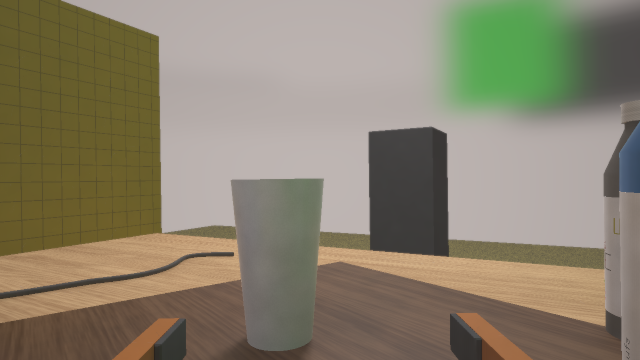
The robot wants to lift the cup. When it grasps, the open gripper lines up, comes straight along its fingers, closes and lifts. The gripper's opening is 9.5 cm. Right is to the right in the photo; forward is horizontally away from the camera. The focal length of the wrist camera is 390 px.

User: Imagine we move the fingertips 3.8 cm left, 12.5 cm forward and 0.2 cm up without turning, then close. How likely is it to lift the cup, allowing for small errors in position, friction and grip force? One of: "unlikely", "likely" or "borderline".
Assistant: borderline
